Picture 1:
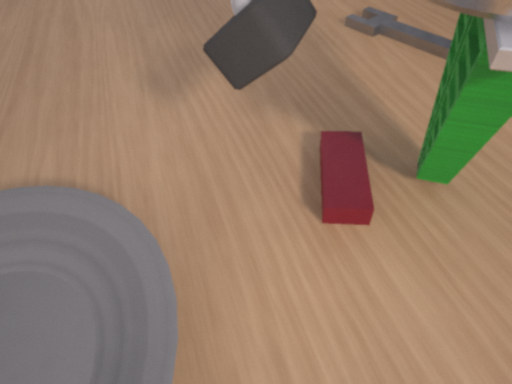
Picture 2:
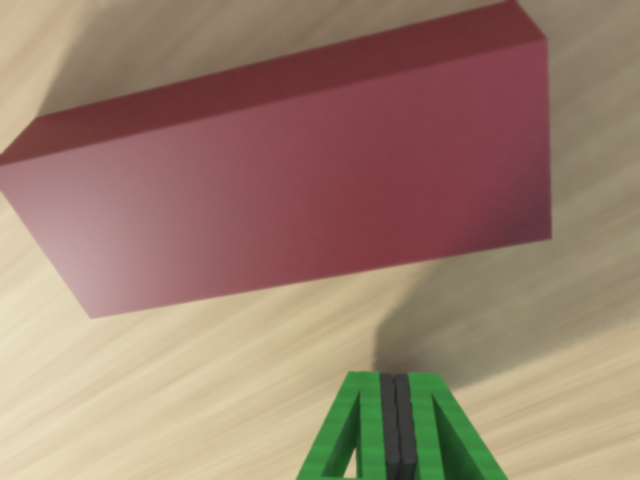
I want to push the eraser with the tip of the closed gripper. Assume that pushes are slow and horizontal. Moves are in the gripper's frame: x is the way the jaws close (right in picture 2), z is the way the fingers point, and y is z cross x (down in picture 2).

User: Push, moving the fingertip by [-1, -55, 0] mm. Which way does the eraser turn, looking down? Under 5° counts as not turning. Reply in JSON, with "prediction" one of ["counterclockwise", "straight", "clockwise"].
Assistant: {"prediction": "counterclockwise"}

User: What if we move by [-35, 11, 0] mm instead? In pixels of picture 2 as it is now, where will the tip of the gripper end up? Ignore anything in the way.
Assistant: [189, 435]
